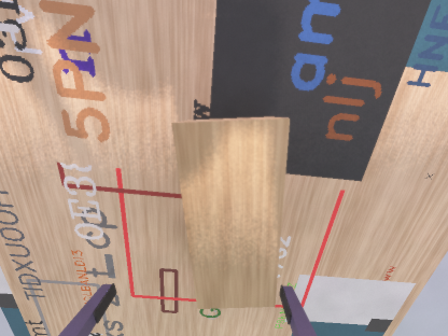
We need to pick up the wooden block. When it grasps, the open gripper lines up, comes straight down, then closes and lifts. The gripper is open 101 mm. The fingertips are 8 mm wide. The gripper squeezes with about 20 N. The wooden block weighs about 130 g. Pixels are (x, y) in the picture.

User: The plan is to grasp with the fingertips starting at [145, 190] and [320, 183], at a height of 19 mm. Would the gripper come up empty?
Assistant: No.
